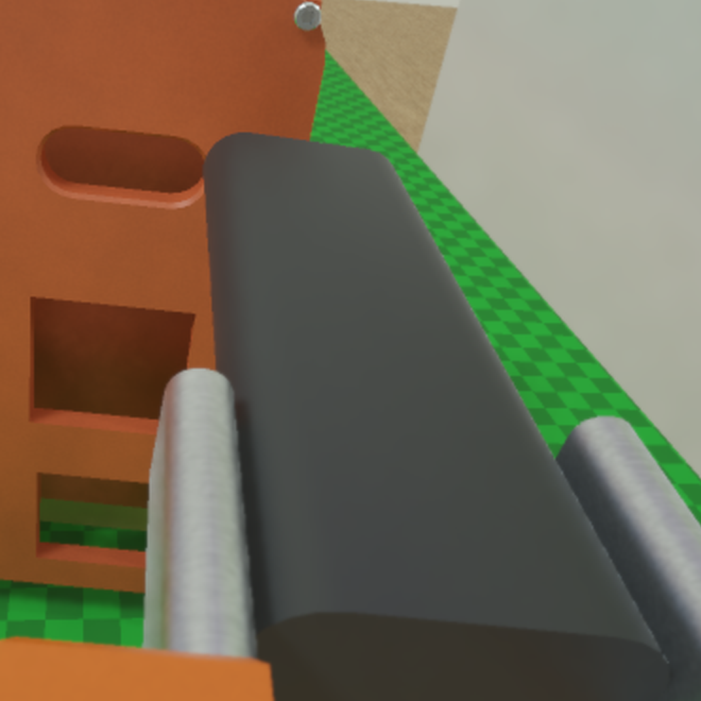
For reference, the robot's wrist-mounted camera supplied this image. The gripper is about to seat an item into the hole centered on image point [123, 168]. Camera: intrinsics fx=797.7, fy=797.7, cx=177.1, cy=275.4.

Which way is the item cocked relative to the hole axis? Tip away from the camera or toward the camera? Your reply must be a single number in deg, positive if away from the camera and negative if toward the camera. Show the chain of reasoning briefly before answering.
Tip at (300, 177)
50 mm back along its center line: (348, 334)
If it were straight, that would be at (336, 329)
The difference has a component of 5.2 px away from the camera
At about 6.1 px/mm, that's 5.2 / 6.1 = 0.9 mm
Its tail end leans asin(0.9 / 50) = 1° that way, so its tip points toward the camera
Answer: -1
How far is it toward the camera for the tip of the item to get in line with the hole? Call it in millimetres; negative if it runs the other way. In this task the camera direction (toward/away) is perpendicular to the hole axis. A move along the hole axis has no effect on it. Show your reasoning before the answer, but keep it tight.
Tip at (300, 177), hole at (123, 168)
Gap along the axis ≈ 28.7 mm
Pushed straight in, it lands at (287, 124)
Its miss has a component of 45.3 px toward the camera
Scale that way ≈ 4.2 px/mm
Offset = 45.3 / 4.2 = 10.8 mm
Answer: -10.8
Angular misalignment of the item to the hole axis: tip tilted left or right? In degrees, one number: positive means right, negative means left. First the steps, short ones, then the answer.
Tip at (300, 177)
50 mm back along its center line: (348, 334)
If it were straight, that would be at (336, 329)
The difference has a component of 12.1 px right
At about 7.43 px/mm, that's 12.1 / 7.43 = 1.6 mm
Its tail end leans asin(1.6 / 50) = 2° that way, so its tip points left
Answer: -2
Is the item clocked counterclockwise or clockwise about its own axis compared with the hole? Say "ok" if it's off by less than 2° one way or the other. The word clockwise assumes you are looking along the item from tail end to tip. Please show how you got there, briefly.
Across its tip, its midline runs from (204, 164) to (393, 190)
Matched to the hole, that would run from (204, 168) to (394, 186)
So it's rolled about 3° clockwise
Answer: clockwise
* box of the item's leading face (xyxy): [203, 132, 396, 219]
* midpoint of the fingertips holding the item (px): (385, 453)
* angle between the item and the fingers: 0°
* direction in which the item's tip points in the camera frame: [0.00, -0.53, 0.85]
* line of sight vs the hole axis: 24°
